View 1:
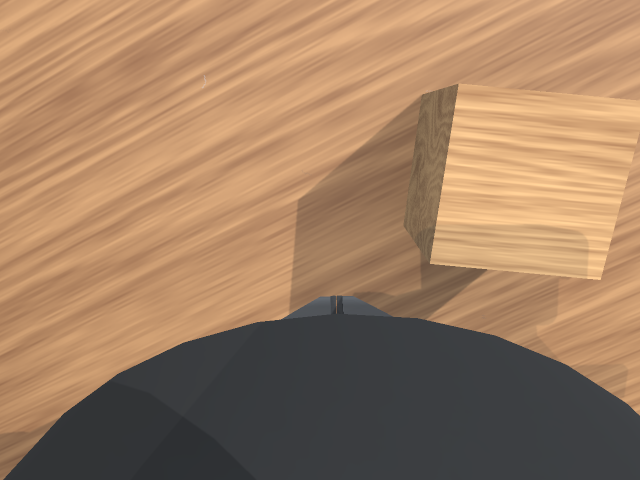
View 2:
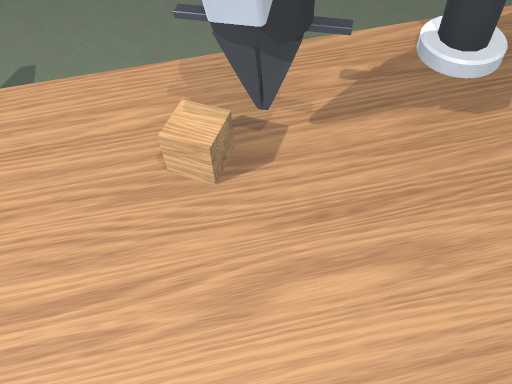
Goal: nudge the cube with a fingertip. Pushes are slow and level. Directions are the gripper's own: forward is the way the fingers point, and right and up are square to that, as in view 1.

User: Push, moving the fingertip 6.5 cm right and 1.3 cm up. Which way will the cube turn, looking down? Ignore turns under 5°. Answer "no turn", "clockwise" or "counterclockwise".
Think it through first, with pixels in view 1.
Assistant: The push goes from (336, 309) to (564, 259).
In view 1, it goes mostly right.
The center of mass is at (500, 176). Projected to the push's height, it's at (525, 184).
The push's line passes below the center of mass.
Pushing right, below the center of mass, turns it counterclockwise.
Answer: counterclockwise

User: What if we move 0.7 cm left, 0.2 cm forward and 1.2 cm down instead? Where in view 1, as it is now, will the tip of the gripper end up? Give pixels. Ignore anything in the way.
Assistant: (313, 344)
